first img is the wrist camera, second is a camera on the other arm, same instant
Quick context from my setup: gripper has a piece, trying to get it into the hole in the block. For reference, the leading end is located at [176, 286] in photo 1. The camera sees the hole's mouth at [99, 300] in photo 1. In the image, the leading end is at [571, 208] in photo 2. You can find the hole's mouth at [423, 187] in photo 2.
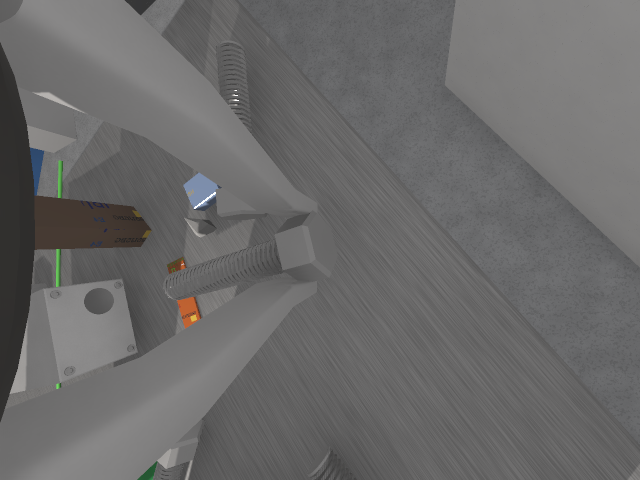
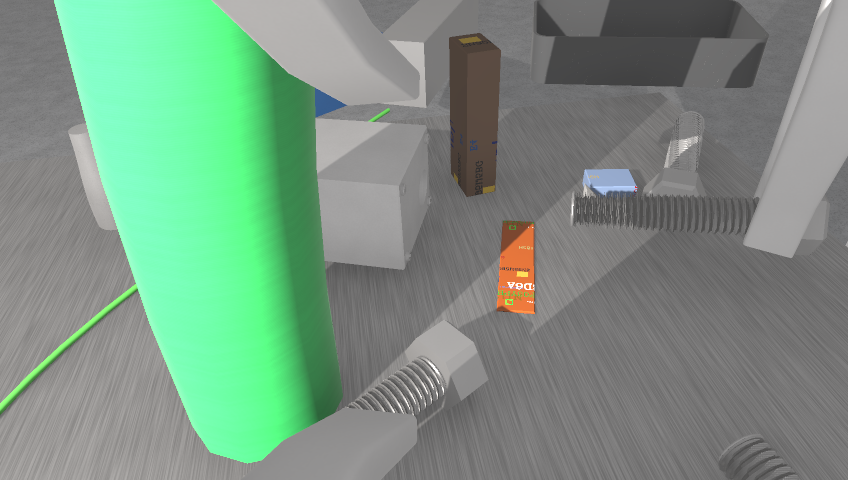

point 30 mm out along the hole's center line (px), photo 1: [123, 292]
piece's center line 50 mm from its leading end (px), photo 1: [229, 270]
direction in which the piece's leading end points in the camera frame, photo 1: [-0.87, 0.26, 0.42]
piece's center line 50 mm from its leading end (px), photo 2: [670, 212]
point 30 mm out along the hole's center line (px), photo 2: [474, 192]
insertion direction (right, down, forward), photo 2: [-0.98, -0.10, 0.19]
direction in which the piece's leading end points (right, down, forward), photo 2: [-0.96, -0.06, 0.27]
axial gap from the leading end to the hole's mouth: 84.3 mm
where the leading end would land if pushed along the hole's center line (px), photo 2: [419, 195]
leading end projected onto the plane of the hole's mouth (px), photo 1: [101, 312]
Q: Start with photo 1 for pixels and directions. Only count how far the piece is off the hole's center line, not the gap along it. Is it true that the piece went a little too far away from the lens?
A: No
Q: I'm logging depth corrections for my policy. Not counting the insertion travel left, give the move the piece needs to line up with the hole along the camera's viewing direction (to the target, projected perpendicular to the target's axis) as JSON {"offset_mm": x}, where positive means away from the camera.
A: {"offset_mm": 1.9}
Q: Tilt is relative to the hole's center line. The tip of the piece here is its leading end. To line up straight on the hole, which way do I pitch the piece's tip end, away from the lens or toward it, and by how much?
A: Toward the lens, 5°
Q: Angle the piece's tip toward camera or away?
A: toward
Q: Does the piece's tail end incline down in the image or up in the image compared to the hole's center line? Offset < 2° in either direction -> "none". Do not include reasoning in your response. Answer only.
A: none
